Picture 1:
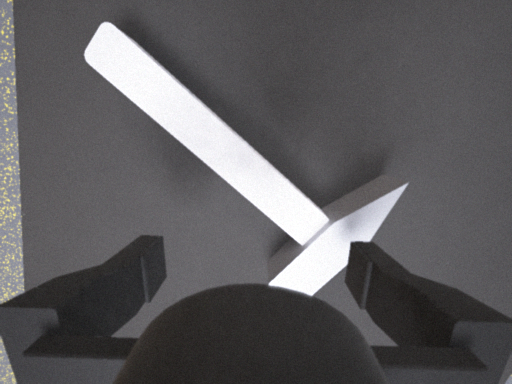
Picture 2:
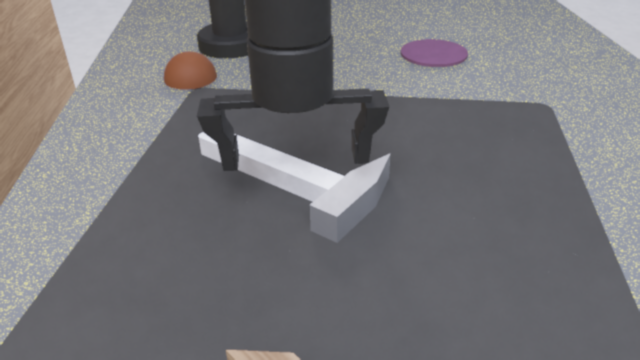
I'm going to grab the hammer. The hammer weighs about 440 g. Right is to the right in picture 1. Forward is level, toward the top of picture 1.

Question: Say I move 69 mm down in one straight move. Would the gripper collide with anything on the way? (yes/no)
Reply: yes
